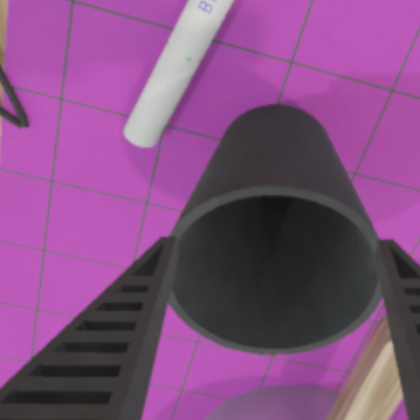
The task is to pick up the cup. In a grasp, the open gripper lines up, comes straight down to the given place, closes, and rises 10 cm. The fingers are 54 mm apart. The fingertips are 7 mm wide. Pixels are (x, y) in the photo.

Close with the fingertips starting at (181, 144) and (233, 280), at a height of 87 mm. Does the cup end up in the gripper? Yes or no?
No
